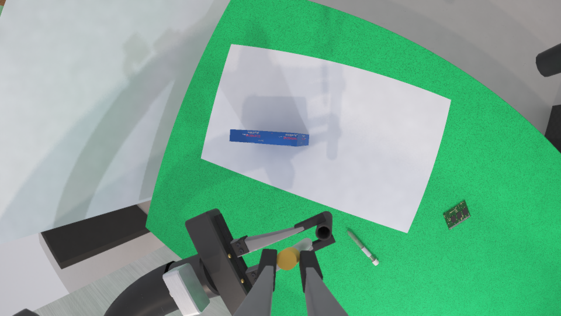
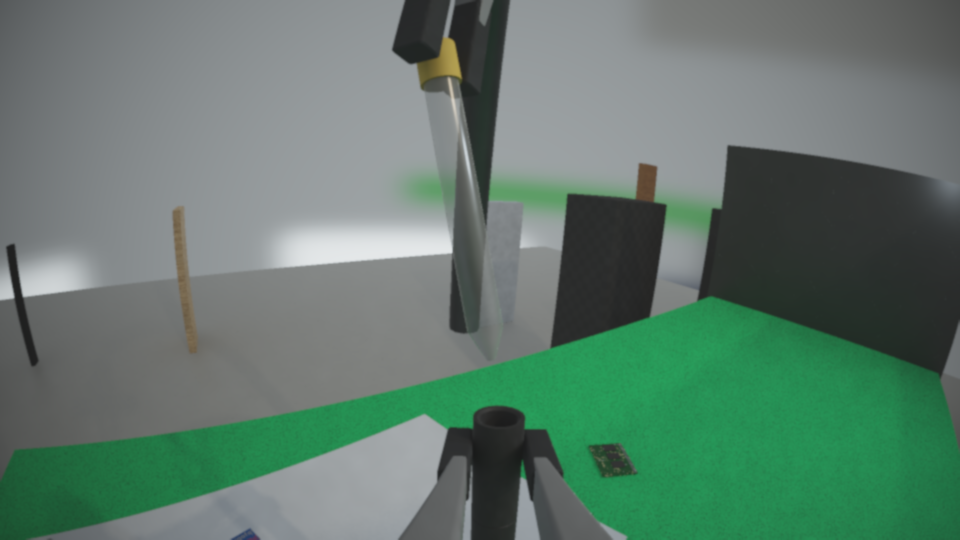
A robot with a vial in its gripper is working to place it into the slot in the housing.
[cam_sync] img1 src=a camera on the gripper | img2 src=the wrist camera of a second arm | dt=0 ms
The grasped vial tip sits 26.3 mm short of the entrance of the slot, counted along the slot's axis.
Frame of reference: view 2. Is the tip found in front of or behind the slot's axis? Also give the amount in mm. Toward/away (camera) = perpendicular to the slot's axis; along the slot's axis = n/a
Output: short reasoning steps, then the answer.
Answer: View 2: tip at [490, 359], slot at [499, 416]
View 1: tip at [308, 242], slot at [323, 232]
Let g be the gap along the axis, d the offset away from view 2's camera, and s the offset to the right in view 2
s ≈ -3.4 mm
In view 2 it looks 17.0 mm out along the axis: 0.89 g + 0.46 d + 0.01 s = 17.0
In view 1 it looks -13.8 mm across the axis (right is positive): 0.86 d + 0.51 s = -13.8
Solving: g = 26.4 mm, d = -14.0 mm
=> In front, 14.0 mm
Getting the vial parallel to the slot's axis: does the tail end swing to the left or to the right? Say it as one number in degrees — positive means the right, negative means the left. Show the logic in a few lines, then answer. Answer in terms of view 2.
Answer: Tip at [490, 359]
50 mm back along its center line: [460, 193]
If it were straight, that would be at [496, 189]
The difference has a component of 35.9 px to the left
At about 3.48 px/mm, that's 35.9 / 3.48 = 10.3 mm
Its tail end leans asin(10.3 / 50) = 12° that way, so its tip points to the right
=> 12
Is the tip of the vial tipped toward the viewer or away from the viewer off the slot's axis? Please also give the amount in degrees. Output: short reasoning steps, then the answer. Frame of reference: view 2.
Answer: If it were straight, the vial would be seen about 71° from end-on
It's seen about 75° from end-on
Its tail end leans 75 - 71 = 4° away from the viewer, so its tip points toward the viewer
=> Toward, 4°
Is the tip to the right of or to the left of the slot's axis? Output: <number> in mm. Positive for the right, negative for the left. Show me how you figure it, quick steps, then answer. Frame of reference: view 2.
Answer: Tip at [490, 359], slot at [499, 416]
Gap along the axis ≈ 26.3 mm
Pushed straight in, it lands at [488, 435]
Its miss has a component of 10.1 px to the left
Scale that way ≈ 2.98 px/mm
Offset = 10.1 / 2.98 = 3.4 mm
=> -3.4
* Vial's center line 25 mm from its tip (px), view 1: [304, 245]
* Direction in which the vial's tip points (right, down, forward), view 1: [0.24, 0.20, 0.95]
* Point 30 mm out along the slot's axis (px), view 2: [502, 335]
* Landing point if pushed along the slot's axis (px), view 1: [310, 234]
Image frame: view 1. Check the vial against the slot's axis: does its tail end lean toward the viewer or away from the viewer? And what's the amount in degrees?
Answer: Toward, 12°
